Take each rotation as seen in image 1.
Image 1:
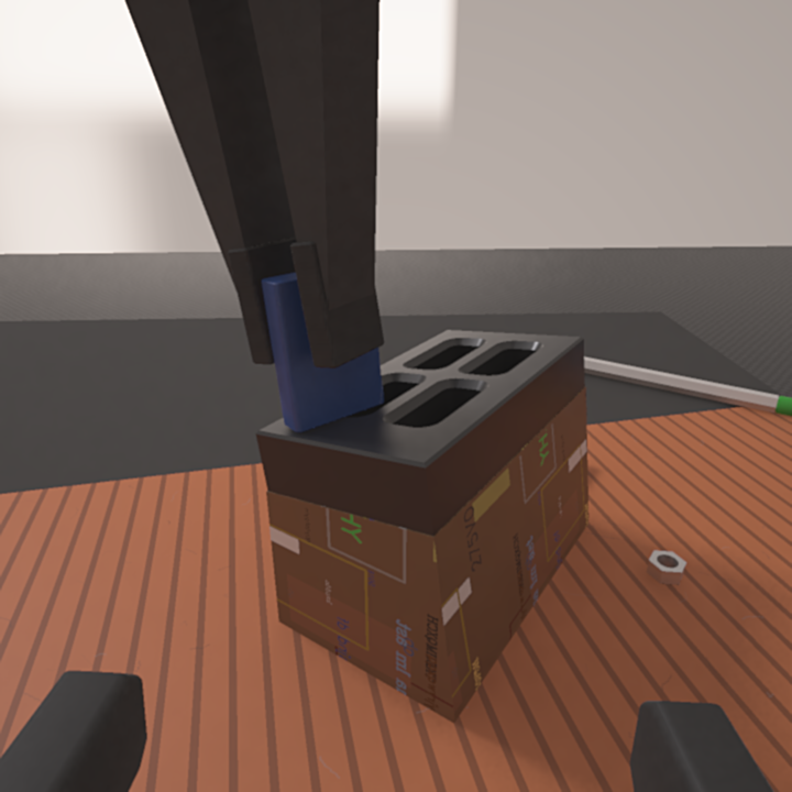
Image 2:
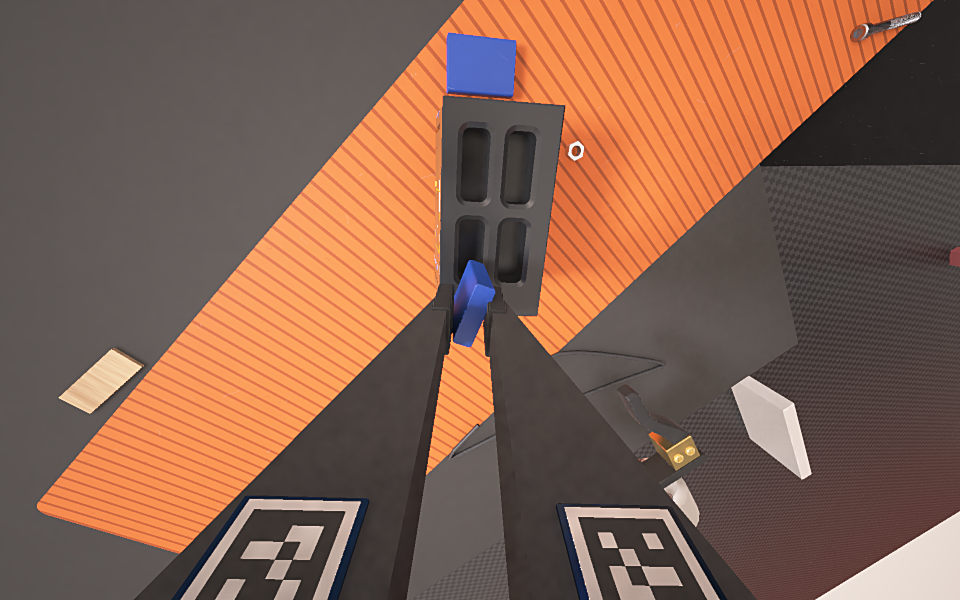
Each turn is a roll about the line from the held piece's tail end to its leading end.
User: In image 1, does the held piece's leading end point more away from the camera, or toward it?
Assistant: away
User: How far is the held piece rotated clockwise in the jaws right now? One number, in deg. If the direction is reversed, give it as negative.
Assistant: 19
